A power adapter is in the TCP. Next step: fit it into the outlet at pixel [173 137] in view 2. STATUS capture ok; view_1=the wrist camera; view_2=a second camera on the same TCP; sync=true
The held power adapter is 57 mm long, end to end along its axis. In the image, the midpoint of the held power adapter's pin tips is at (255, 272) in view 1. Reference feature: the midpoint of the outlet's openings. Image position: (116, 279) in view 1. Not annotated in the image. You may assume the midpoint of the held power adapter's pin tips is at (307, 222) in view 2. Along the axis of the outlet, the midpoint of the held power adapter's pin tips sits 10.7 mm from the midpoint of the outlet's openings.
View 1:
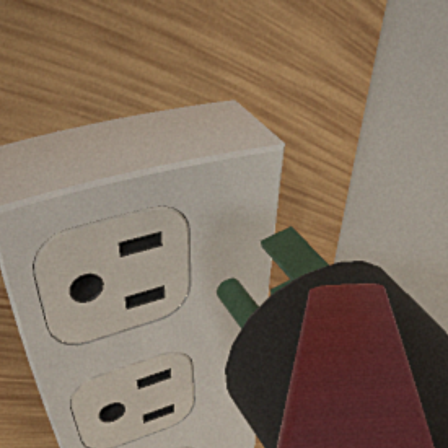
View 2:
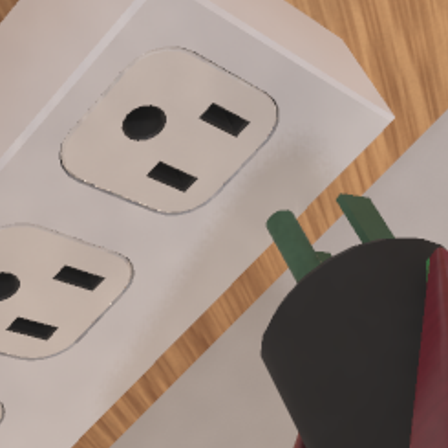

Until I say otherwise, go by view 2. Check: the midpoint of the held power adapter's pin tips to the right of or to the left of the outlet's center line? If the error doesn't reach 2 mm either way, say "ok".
Right
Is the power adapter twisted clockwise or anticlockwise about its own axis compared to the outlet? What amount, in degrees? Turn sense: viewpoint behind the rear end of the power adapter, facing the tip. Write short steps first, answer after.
Across its tip, its midline runs from (286, 253) to (329, 190)
Matched to the outlet, that would run from (278, 251) to (337, 192)
So it's rolled about 14° anticlockwise
Final answer: Anticlockwise, 14°
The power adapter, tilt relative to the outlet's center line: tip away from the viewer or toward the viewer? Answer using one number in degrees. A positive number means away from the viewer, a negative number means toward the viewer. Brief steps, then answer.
Tip at (307, 222)
30 mm back along its center line: (391, 365)
If it were straight, that would be at (386, 364)
The difference has a component of 3.3 px away from the viewer
At about 3.5 px/mm, that's 3.3 / 3.5 = 0.9 mm
Its rear end leans asin(0.9 / 30) = 2° that way, so its tip points toward the viewer
Final answer: -2
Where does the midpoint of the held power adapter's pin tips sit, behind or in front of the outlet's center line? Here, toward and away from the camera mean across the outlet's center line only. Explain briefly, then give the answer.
View 2: tip at (307, 222), outlet at (173, 137)
View 1: tip at (255, 272), outlet at (116, 279)
Let g be the gap along the axis, d the offset away from view 2's camera, and s the offset to the right in view 2
s ≈ 12.2 mm
In view 2 it looks 21.1 mm out along the axis: 0.7 g + 0.71 d - 0.04 s = 21.1
In view 1 it looks 22.9 mm across the axis (right is positive): 0.75 d + 0.66 s = 22.9
Solving: g = 10.8 mm, d = 19.8 mm
Final answer: Behind
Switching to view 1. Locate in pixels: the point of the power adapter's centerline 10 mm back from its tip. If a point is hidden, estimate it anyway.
(283, 306)
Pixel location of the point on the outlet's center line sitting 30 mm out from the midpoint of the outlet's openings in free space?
(175, 396)
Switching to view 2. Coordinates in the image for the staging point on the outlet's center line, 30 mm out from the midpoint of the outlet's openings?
(242, 279)
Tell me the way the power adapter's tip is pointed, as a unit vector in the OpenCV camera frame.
[-0.45, -0.70, 0.56]
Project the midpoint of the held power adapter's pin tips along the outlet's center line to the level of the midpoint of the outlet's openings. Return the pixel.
(283, 178)
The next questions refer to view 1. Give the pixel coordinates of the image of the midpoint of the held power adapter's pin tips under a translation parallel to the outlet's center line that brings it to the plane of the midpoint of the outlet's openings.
(231, 240)
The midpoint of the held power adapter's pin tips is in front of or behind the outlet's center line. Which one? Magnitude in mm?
Behind, 7.4 mm
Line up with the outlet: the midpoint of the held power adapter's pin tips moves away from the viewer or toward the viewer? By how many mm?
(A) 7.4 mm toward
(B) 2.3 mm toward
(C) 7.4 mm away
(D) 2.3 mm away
A
